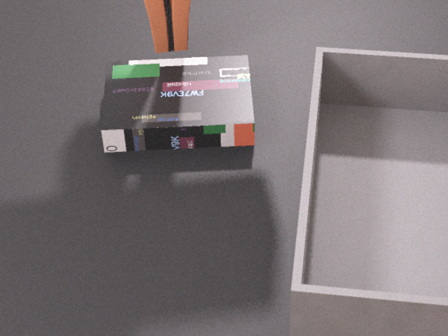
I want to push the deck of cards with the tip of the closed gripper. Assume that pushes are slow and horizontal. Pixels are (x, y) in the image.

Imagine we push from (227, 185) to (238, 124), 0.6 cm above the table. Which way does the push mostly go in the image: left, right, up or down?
up

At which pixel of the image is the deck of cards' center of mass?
(178, 102)

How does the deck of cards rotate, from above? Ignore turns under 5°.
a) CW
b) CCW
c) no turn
b
